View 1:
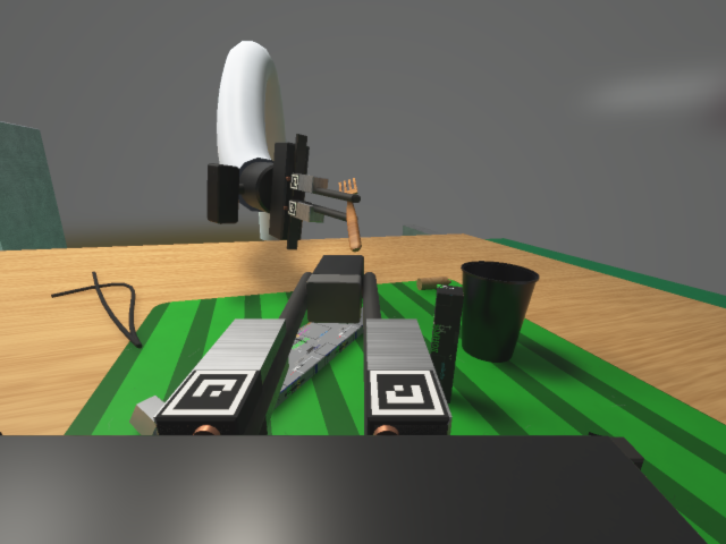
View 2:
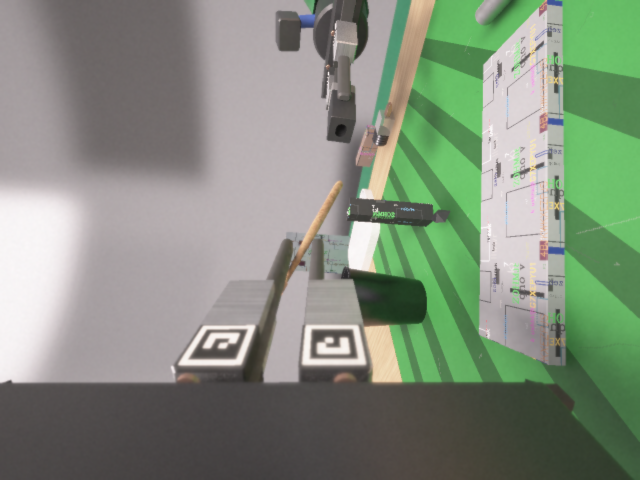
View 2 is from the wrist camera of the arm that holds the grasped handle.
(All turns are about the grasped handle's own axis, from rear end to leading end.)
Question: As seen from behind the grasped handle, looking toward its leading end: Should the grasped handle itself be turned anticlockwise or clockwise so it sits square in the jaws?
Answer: Anticlockwise
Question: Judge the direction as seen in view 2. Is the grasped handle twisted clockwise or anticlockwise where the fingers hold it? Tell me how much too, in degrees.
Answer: Clockwise, 27 degrees
